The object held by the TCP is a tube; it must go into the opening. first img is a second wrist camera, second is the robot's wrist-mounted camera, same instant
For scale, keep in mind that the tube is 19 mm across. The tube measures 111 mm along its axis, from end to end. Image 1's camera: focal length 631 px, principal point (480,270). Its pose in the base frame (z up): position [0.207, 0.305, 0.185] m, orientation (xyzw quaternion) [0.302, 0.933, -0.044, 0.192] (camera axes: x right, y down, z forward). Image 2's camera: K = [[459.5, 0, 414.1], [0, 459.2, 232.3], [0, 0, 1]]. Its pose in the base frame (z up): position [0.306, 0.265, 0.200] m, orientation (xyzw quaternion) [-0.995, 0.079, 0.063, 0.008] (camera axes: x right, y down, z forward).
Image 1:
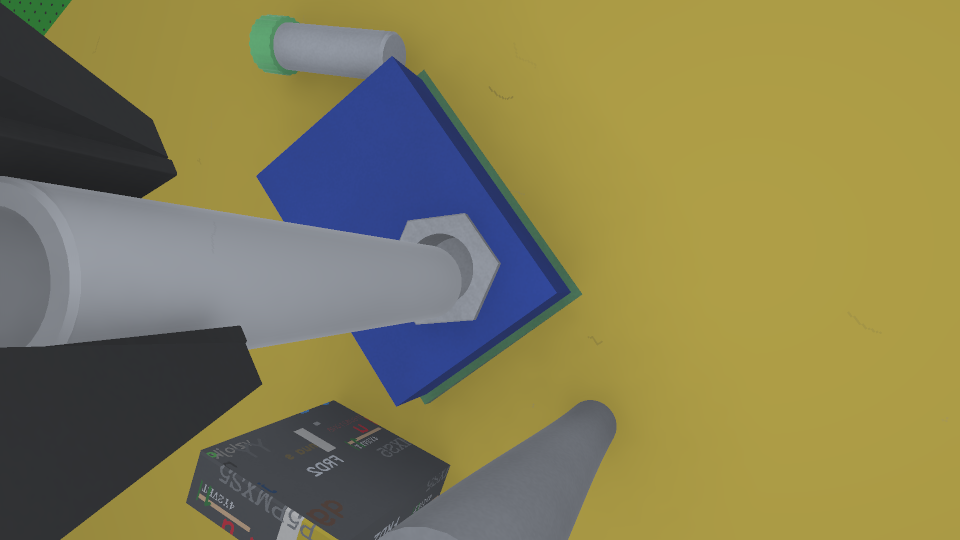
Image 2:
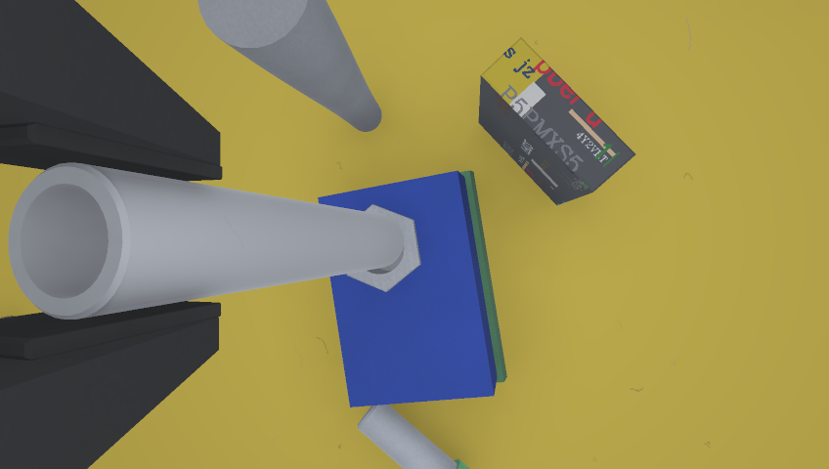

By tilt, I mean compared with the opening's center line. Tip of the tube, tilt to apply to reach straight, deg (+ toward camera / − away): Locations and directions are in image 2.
-1.9°
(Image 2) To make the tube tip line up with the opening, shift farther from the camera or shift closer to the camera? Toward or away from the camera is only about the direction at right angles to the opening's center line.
farther
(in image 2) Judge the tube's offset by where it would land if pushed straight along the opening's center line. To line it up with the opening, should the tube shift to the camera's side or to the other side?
the other side
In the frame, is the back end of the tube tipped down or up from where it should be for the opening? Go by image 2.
up
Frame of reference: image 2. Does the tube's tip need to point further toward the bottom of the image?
No
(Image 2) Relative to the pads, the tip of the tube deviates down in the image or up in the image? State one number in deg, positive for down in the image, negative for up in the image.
0.0
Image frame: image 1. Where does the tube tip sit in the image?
(426,282)
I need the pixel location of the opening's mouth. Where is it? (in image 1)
(439,269)
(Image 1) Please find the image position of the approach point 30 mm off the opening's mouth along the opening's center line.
(389,265)
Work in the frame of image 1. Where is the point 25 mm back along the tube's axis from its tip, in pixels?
(386,282)
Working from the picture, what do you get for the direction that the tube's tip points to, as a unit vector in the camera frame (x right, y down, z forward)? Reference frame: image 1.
[0.26, 0.02, 0.96]
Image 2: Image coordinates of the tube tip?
(378,241)
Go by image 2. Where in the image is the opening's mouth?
(378,248)
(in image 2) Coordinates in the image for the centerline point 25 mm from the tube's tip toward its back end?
(349,241)
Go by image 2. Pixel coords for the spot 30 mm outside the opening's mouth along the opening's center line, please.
(349,252)
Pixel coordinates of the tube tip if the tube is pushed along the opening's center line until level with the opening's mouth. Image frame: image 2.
(384,240)
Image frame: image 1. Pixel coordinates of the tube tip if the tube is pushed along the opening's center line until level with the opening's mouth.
(437,282)
